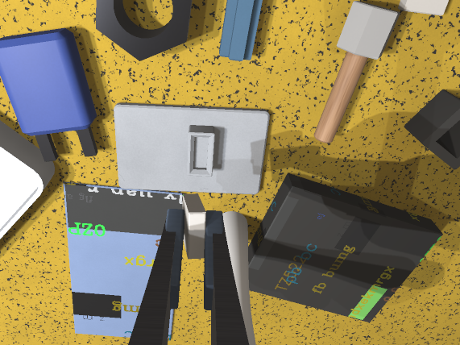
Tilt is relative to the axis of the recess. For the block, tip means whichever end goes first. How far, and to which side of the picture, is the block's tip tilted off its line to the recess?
8° to the left
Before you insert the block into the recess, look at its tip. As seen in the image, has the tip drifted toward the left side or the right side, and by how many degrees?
The left side, 8 degrees
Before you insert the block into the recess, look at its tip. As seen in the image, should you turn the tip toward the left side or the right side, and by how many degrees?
The right side, 8 degrees
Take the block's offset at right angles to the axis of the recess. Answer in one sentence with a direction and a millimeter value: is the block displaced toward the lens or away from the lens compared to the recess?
It is displaced 3.8 mm away from the lens.
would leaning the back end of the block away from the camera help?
yes
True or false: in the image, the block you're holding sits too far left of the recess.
True
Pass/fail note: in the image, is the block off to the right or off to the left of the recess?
Off to the left
